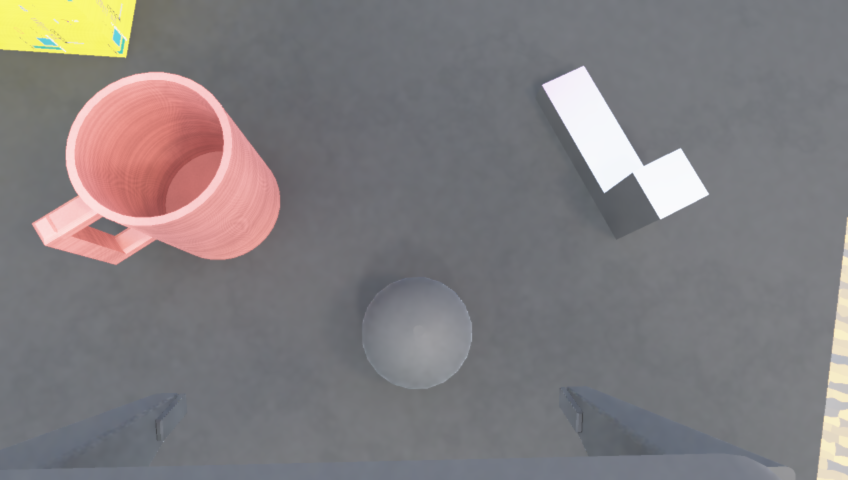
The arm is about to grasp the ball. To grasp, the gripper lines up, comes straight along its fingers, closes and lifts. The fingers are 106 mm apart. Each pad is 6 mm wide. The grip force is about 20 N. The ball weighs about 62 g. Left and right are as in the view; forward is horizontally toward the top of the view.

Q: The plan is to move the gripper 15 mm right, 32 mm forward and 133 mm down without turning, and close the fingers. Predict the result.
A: It's held firmly, and lifts cleanly.

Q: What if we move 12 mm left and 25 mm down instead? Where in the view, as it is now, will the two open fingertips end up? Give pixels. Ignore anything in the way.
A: (179, 394) and (500, 388)
